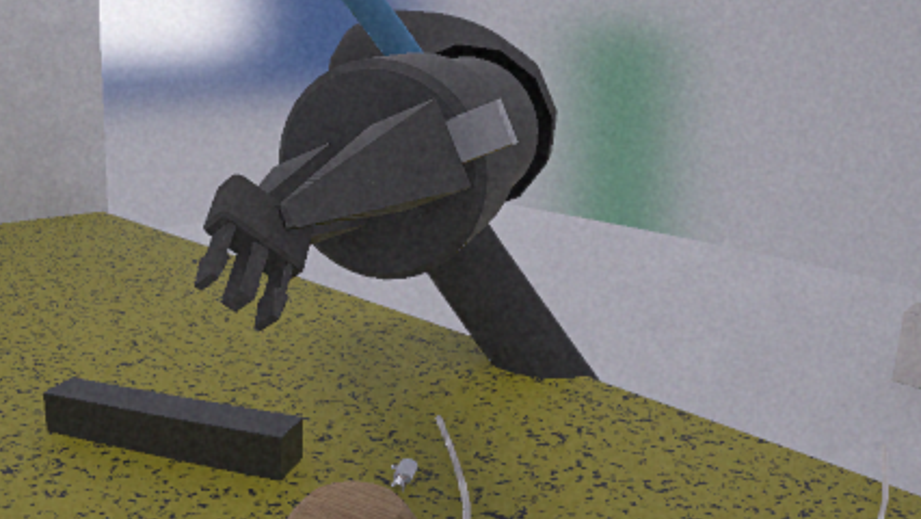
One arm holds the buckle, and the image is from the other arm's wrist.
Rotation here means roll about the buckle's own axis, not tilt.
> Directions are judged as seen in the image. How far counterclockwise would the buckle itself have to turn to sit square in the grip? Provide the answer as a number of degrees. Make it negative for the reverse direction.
-16

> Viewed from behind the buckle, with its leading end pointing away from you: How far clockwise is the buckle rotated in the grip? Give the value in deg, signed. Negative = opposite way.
+16

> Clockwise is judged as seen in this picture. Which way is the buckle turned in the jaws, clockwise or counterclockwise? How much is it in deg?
16° counterclockwise
